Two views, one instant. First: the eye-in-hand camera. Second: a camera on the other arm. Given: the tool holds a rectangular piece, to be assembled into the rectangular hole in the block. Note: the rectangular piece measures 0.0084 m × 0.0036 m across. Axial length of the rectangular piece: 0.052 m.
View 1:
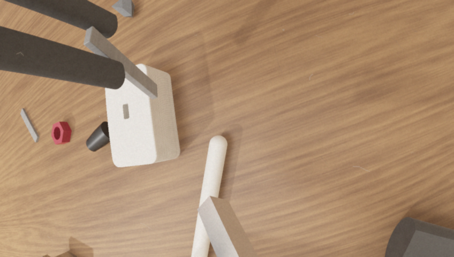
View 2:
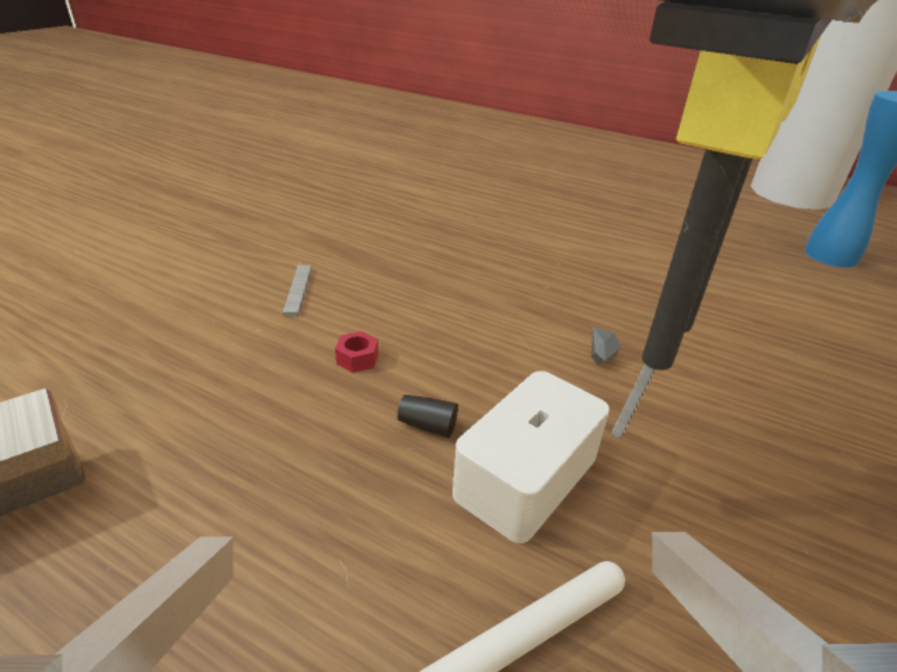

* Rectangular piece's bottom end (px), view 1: (154, 92)
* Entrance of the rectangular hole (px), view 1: (125, 111)
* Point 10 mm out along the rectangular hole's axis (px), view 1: (115, 110)
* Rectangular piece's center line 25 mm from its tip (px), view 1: (127, 68)
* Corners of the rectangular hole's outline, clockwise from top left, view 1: (122, 104), (128, 102), (129, 118), (123, 119)
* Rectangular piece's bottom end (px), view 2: (618, 432)
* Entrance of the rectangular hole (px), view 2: (538, 418)
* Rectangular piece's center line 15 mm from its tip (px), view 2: (635, 397)
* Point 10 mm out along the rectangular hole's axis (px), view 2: (542, 399)
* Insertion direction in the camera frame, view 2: [-0.04, 0.81, 0.59]
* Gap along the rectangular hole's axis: 9.5 mm
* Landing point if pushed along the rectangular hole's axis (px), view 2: (612, 450)
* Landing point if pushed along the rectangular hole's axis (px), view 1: (164, 94)

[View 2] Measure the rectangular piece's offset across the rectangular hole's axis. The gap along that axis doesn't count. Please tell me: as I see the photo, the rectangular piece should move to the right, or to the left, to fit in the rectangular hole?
To the left

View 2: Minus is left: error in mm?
28.9 mm

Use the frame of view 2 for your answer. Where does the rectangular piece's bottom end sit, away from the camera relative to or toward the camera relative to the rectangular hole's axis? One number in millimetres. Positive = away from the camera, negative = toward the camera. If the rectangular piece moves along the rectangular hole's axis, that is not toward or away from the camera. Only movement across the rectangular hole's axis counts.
-6.0

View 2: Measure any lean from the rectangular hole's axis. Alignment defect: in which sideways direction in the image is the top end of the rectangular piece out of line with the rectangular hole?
Right

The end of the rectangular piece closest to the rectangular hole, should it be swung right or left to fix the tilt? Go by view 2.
It should be swung right.

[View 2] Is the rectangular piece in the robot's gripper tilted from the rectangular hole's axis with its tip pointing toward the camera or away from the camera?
Toward

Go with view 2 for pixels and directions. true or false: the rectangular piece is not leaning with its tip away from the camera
true

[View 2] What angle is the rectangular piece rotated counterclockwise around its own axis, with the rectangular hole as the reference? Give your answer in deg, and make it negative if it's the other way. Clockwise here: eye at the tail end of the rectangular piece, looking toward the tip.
7

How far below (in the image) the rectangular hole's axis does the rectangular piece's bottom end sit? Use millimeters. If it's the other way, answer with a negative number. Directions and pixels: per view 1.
-13.2
